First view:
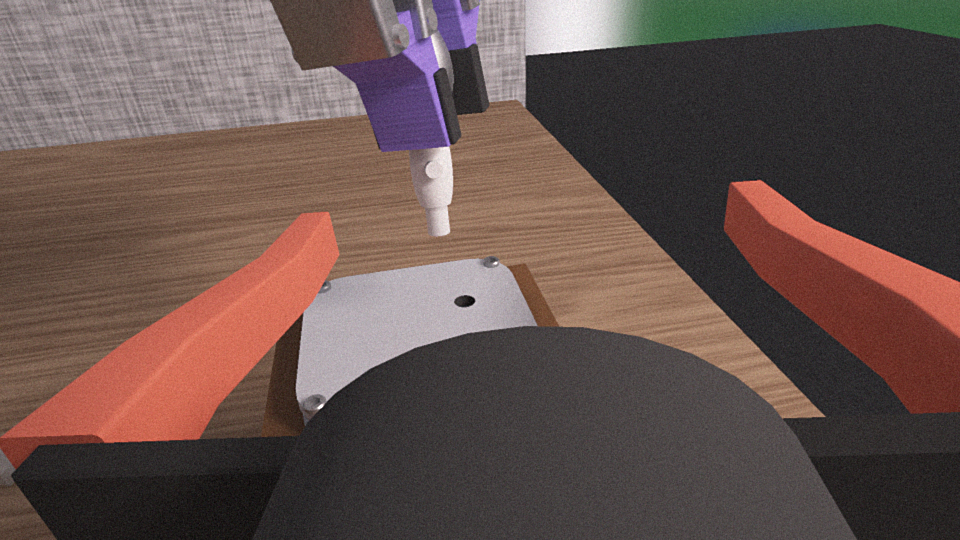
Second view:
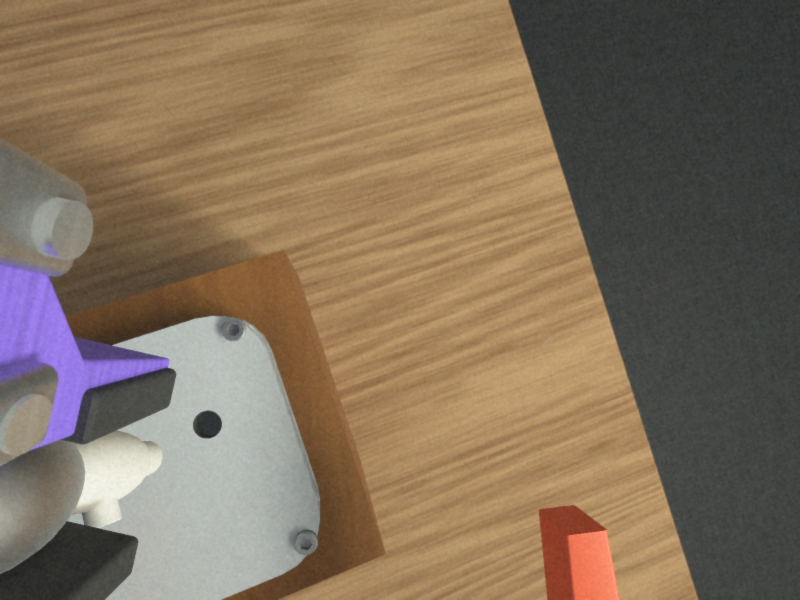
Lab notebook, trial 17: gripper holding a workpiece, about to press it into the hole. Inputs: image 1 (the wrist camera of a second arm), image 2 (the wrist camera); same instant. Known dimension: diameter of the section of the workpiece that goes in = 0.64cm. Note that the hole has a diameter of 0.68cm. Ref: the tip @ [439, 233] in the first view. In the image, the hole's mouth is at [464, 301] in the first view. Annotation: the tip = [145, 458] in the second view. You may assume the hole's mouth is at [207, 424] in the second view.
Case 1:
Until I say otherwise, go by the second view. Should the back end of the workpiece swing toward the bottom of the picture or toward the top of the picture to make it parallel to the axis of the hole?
Down
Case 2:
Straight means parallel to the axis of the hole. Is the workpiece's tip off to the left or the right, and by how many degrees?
The right, 4°
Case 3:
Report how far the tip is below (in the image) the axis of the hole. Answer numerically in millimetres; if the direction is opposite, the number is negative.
0.9
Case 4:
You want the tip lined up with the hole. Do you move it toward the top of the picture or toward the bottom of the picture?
Up
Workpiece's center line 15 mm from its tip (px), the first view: [433, 182]
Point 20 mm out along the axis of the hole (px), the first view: [460, 246]
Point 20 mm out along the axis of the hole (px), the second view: [185, 445]
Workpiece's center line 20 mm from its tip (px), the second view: [91, 469]
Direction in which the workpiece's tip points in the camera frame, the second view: [-0.08, 0.22, 0.97]
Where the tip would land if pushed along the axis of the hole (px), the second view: [181, 429]
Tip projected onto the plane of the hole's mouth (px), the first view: [445, 302]
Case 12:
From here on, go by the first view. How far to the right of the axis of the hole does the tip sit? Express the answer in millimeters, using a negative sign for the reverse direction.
-6.0
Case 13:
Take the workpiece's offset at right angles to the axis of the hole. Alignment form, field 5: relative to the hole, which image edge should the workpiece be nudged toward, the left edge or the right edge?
Right edge
